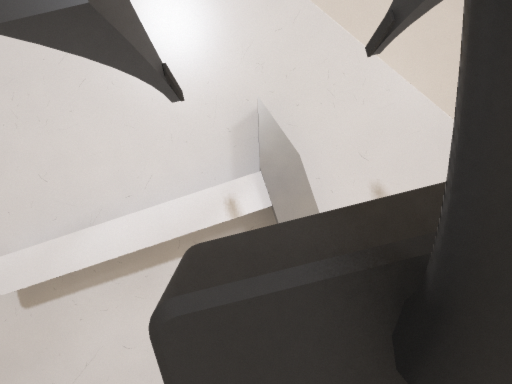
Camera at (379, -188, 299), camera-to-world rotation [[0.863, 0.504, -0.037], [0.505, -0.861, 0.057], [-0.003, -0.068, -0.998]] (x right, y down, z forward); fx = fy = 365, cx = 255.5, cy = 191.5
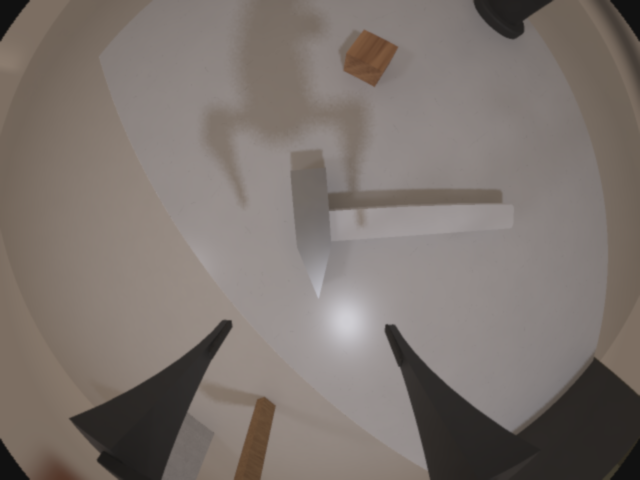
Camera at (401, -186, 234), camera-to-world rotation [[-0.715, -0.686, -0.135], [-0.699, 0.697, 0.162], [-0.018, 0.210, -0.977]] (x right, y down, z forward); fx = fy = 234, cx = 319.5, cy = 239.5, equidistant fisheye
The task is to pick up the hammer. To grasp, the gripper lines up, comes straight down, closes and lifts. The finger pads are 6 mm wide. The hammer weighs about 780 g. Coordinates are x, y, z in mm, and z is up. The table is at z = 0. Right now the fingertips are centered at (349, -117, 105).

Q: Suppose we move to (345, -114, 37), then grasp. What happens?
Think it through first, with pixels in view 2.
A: Open fingertips: (259, 289) and (368, 291)
Their height above the table: 37 mm
Way in: clear.
Between the pads: nothing. They close 6 mm short of it.
Answer: The fingers miss it, and close on air.

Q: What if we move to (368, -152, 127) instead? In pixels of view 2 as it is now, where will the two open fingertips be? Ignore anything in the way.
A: (227, 284) and (421, 287)

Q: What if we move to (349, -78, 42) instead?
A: (233, 310) and (337, 315)

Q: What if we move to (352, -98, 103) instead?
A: (217, 332) and (360, 339)

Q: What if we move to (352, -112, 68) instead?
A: (241, 299) and (367, 303)

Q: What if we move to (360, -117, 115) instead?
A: (214, 319) and (377, 326)

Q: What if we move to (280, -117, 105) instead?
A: (306, 378) and (434, 370)

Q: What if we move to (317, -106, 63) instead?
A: (270, 327) and (386, 328)

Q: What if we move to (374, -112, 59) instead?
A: (226, 278) and (347, 282)
